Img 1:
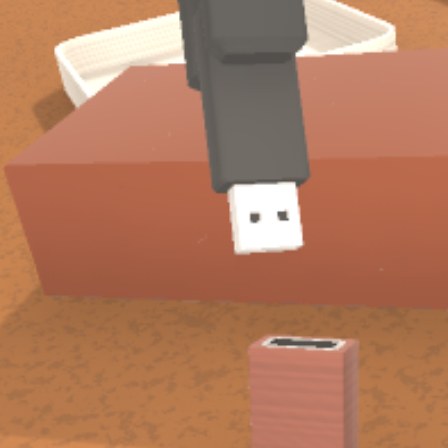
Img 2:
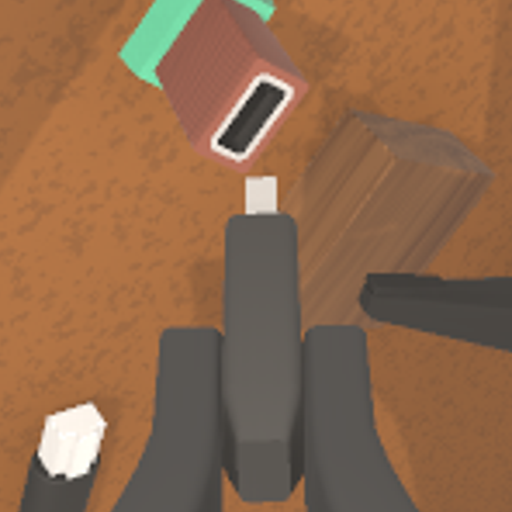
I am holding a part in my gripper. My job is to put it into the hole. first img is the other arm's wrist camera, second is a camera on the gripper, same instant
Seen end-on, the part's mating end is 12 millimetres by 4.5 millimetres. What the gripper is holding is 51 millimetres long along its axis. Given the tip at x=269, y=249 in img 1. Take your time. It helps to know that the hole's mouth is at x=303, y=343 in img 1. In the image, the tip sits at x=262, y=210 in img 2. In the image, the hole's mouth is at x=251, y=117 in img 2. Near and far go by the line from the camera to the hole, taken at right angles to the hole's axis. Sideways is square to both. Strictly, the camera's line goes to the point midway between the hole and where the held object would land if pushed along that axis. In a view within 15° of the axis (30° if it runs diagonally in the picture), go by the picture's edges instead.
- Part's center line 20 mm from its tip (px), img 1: x=256, y=143
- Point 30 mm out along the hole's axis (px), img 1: x=300, y=179
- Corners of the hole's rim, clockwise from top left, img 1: x=266, y=344, x=275, y=338, x=340, y=342, x=332, y=348
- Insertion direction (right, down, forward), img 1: [0.03, 0.98, 0.20]
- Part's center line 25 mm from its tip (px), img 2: x=263, y=322
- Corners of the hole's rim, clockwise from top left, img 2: x=262, y=78, x=287, y=92, x=241, y=155, x=215, y=143
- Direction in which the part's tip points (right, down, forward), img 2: [0.00, -0.54, 0.84]
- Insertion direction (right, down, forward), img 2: [-0.30, -0.51, 0.81]
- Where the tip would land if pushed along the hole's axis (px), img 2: x=228, y=148
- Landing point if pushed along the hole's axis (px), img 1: x=271, y=341
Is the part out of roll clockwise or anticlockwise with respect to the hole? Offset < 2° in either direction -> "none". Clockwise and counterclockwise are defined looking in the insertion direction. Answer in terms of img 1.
Anticlockwise
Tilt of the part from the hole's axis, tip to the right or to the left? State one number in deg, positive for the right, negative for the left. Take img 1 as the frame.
6
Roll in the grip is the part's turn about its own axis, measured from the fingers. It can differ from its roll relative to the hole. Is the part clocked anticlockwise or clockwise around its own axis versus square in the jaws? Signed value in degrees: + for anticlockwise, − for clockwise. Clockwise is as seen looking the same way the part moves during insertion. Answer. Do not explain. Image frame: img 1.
1
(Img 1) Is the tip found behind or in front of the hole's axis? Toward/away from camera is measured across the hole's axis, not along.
Behind
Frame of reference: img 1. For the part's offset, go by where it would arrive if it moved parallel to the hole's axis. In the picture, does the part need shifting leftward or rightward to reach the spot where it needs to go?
It needs shifting rightward.
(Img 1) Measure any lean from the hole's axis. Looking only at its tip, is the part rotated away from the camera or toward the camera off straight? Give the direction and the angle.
Toward the camera, 17°
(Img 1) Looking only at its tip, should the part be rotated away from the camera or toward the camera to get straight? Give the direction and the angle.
Away from the camera, 17°
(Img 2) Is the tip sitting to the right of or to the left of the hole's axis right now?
Left
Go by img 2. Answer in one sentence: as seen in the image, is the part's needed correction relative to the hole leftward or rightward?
Its needed correction is rightward.
